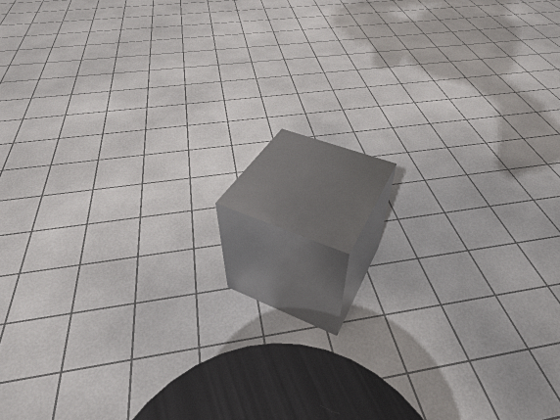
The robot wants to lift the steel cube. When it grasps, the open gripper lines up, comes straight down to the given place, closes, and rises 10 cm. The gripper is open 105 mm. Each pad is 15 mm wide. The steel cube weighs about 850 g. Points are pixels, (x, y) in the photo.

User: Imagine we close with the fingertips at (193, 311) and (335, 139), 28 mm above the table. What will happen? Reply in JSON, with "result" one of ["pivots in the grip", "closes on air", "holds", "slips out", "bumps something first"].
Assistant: {"result": "holds"}
